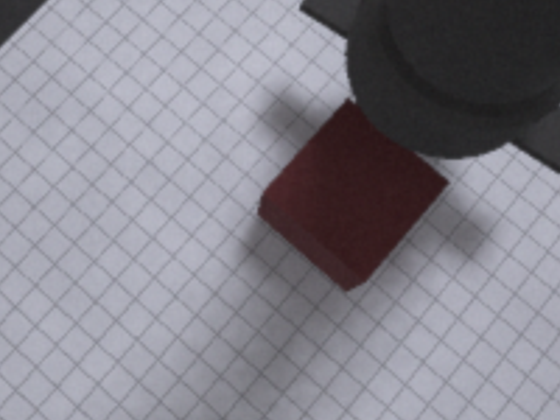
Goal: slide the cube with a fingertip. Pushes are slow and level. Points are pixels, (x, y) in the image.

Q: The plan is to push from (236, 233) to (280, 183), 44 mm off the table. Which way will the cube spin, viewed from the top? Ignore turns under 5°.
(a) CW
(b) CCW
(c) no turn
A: a
